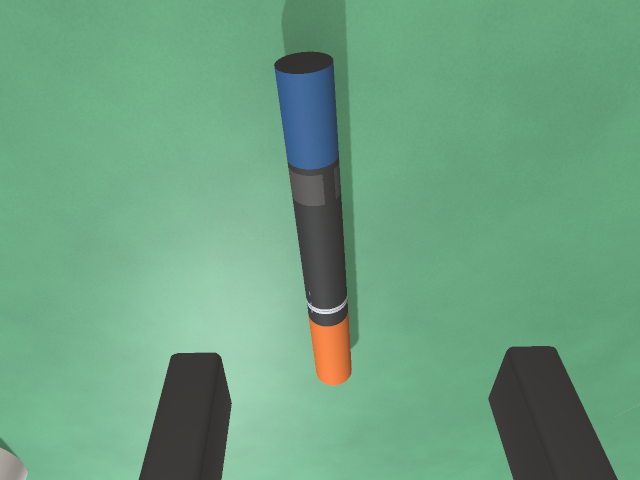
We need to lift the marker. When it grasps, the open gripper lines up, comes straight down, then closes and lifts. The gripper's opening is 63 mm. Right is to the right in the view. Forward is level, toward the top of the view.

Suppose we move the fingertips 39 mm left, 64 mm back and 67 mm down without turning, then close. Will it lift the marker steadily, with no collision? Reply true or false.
false

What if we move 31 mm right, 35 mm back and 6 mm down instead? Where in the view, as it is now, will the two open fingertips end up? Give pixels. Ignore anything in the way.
(352, 430) and (568, 426)

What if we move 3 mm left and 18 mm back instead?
(224, 418) and (468, 414)
